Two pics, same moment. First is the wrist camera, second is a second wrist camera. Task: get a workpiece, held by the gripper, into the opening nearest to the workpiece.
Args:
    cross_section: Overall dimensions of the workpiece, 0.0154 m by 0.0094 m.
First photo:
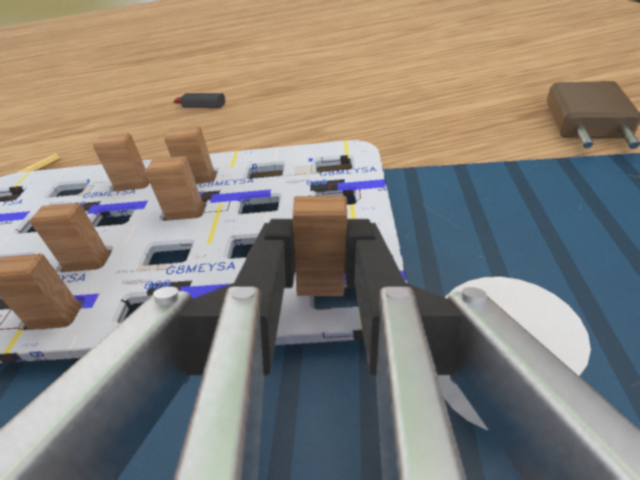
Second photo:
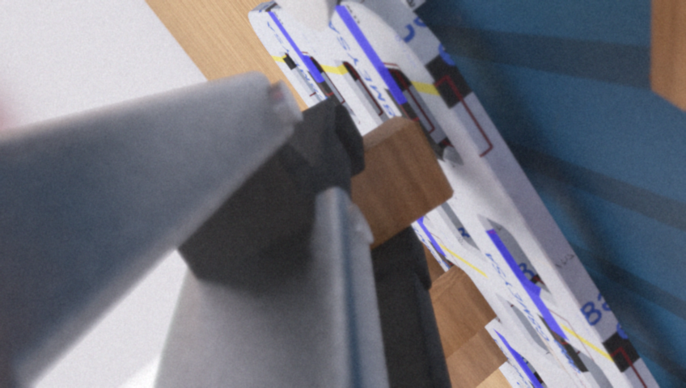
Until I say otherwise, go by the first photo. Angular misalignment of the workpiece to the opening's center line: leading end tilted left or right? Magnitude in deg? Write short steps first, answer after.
Leading end at (320, 287)
30 mm back along its center line: (320, 214)
If it were straight, that would be at (308, 216)
The difference has a component of 11.2 px right
At about 3.46 px/mm, that's 11.2 / 3.46 = 3.2 mm
Its back end leans asin(3.2 / 30) = 6° that way, so its leading end points left
Answer: Left, 6°
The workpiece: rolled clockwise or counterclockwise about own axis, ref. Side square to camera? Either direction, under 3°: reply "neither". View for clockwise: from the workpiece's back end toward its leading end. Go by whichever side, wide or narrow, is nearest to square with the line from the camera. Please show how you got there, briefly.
Across its leading end, its midline runs from (298, 287) to (341, 287)
Square to the camera, that would run from (298, 287) to (341, 287)
So it's rolled about 0°
Answer: neither
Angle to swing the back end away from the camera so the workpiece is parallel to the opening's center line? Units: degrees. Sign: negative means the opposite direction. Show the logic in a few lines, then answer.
If it were straight, the workpiece would be seen about 43° from end-on
It's seen about 44° from end-on
Its back end leans 44 - 43 = 1° away from the camera, so its leading end points toward the camera
Answer: -1
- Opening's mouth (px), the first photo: (339, 292)
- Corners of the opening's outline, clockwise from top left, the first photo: (313, 281), (365, 277), (368, 303), (313, 307)
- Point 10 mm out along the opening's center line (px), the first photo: (337, 271)
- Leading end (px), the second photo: (427, 153)
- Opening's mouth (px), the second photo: (420, 115)
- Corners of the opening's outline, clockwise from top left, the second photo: (379, 70), (404, 74), (462, 161), (433, 150)
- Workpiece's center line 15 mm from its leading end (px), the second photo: (355, 199)
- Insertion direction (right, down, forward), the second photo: [0.78, -0.62, 0.10]
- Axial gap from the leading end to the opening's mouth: 2.5 mm
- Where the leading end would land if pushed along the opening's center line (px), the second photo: (438, 144)
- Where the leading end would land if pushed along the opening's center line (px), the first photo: (320, 292)
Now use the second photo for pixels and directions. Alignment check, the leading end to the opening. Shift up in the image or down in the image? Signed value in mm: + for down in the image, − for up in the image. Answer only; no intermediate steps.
-5.9
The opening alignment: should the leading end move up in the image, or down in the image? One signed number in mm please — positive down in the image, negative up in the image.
-5.9
